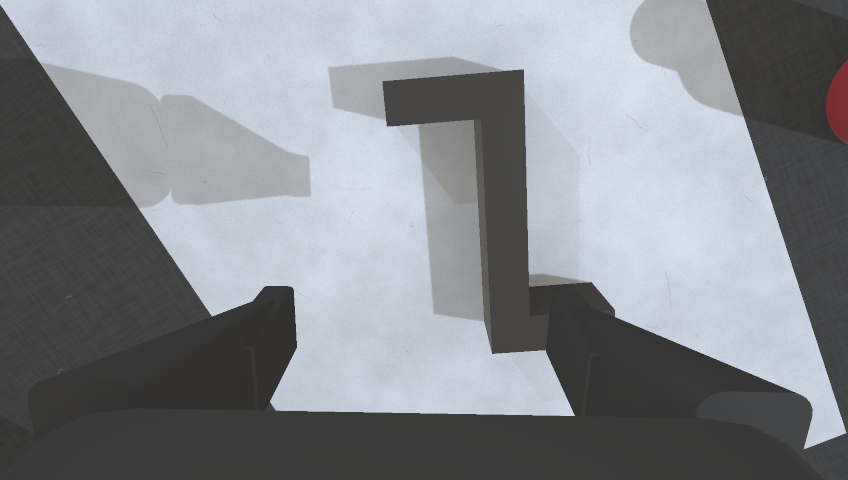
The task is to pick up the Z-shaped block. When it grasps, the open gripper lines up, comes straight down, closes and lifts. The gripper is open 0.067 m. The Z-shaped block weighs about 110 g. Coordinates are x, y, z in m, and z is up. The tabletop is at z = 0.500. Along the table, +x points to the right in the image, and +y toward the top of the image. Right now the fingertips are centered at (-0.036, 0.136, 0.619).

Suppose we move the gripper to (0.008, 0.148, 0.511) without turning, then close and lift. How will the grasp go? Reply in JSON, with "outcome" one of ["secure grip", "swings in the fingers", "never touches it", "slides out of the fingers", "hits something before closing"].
{"outcome": "secure grip"}

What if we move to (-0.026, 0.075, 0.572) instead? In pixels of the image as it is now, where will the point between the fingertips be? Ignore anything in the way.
(449, 411)

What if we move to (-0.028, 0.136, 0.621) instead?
(451, 323)

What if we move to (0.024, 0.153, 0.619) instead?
(656, 261)

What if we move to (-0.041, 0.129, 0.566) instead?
(410, 276)
